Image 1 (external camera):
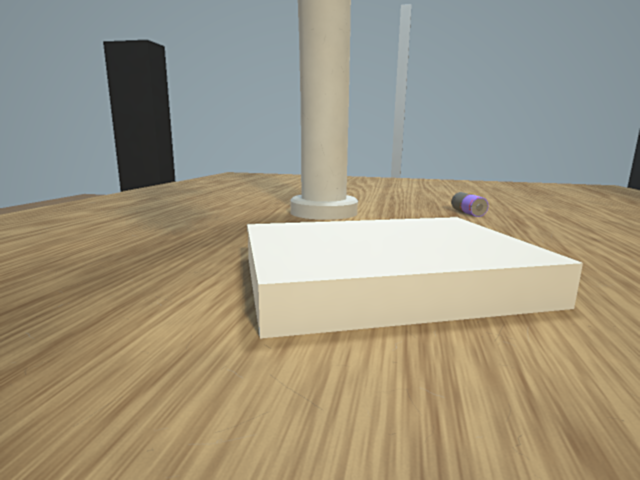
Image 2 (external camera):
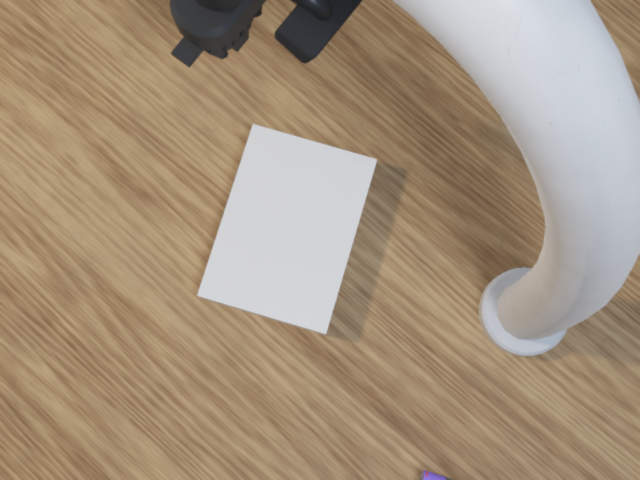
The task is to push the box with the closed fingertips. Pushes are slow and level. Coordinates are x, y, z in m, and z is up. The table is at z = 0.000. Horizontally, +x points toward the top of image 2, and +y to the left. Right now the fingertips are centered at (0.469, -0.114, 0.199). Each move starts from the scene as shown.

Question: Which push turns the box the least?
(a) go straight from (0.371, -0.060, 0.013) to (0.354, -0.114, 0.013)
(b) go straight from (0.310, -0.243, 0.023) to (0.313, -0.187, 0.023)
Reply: (a)

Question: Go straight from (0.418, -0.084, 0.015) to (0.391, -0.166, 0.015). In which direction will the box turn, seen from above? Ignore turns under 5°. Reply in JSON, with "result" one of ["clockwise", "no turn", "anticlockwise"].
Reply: {"result": "clockwise"}

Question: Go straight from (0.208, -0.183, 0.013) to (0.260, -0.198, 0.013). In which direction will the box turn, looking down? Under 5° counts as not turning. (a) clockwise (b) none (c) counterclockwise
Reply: c

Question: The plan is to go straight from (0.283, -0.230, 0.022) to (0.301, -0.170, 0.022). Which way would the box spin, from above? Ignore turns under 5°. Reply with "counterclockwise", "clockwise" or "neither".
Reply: clockwise

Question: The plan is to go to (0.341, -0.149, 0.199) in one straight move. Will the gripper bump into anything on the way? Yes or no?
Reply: No

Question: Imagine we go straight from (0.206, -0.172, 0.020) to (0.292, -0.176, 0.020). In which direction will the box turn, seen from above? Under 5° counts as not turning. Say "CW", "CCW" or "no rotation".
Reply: CCW

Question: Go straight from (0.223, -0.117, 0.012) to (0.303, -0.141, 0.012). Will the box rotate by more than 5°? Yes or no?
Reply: No
